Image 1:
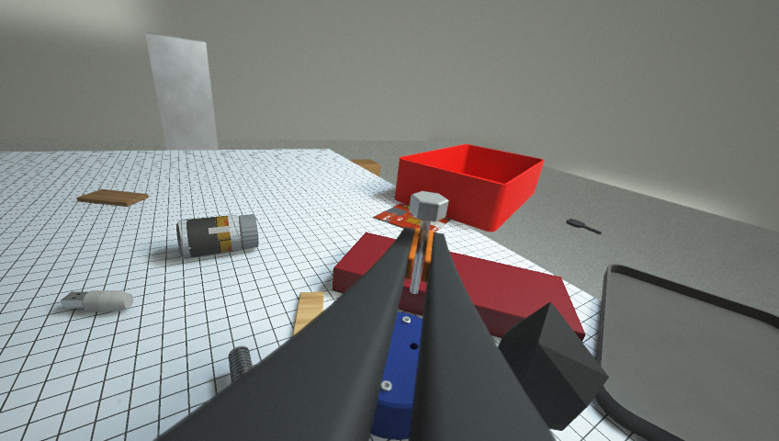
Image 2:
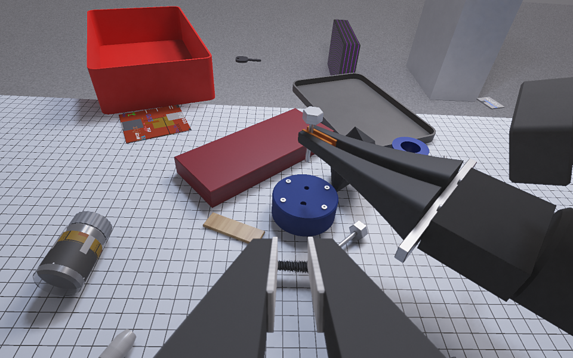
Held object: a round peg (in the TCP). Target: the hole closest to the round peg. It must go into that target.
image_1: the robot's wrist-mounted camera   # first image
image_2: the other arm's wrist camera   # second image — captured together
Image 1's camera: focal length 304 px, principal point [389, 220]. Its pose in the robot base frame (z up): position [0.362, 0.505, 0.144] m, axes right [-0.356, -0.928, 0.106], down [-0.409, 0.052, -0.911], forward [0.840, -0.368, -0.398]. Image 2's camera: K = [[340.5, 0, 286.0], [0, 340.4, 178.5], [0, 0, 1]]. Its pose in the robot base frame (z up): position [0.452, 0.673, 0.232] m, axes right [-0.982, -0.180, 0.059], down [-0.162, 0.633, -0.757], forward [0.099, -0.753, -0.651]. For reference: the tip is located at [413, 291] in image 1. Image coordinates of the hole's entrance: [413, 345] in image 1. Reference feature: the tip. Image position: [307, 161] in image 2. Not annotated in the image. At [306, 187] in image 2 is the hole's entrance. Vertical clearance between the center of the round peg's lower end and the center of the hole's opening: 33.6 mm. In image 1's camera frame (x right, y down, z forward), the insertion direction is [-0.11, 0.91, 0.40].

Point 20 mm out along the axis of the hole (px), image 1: [419, 315]
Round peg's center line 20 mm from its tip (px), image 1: [420, 255]
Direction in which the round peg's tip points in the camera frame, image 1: [-0.11, 0.91, 0.40]
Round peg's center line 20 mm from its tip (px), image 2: [309, 141]
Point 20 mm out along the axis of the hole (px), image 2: [308, 171]
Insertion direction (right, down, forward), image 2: [-0.06, 0.76, 0.65]
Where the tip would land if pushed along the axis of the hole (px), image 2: [303, 190]
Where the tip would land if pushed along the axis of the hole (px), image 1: [404, 343]
